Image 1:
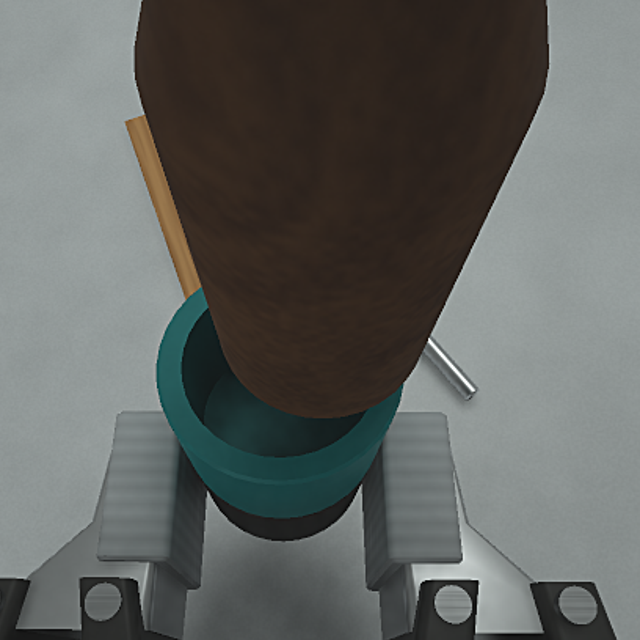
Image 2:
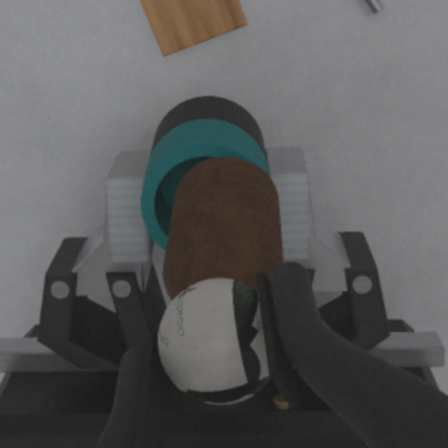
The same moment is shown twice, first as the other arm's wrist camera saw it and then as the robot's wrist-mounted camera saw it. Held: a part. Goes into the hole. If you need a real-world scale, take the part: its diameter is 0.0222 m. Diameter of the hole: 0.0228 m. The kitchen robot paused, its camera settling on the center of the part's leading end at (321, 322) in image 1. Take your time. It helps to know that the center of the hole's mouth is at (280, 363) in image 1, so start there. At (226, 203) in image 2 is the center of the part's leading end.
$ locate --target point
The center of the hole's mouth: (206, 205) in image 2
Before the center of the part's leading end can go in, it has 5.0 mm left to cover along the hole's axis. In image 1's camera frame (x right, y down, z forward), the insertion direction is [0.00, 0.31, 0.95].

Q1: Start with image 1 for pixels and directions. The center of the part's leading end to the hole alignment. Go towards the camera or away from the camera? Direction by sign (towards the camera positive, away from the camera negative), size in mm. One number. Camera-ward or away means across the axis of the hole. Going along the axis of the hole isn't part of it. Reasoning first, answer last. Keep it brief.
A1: Image 1: leading end at (321, 322), hole at (280, 363)
Image 2: leading end at (226, 203), hole at (206, 205)
Let g be the gap along the axis, d the offset away from image 1's camera, and s the offset to the right in image 1
s ≈ 4.4 mm
In image 1 it looks 4.2 mm out along the axis: 0.46 g + 0.88 d - 0.07 s = 4.2
In image 2 it looks -0.6 mm out along the axis: 0.37 g - 0.93 d - 0.04 s = -0.6
Solving: g = 5.1 mm, d = 2.5 mm
So: 2.5

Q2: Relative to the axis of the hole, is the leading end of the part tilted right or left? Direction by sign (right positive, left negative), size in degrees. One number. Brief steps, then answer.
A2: Leading end at (321, 322)
30 mm back along its center line: (338, 49)
If it were straight, that would be at (353, 27)
The difference has a component of 14.3 px left
At about 18.26 px/mm, that's 14.3 / 18.26 = 0.8 mm
Its back end leans asin(0.8 / 30) = 2° that way, so its leading end points right
So: 2

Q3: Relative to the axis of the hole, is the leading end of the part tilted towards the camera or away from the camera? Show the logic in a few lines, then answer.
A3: If it were straight, the part would be seen about 32° from end-on
It's seen about 29° from end-on
Its back end leans 32 - 29 = 3° towards the camera, so its leading end points away from the camera
So: away
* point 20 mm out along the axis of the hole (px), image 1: (276, 245)
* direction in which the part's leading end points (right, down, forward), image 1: [0.03, 0.26, 0.97]
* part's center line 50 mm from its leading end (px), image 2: (220, 334)
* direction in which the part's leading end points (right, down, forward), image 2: [0.05, -0.39, 0.92]
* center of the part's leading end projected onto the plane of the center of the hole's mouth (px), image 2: (226, 195)
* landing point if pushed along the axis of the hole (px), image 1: (319, 345)

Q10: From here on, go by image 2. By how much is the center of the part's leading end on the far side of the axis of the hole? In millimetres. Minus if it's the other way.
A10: -2.5

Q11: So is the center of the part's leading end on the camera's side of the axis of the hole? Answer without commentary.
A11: yes
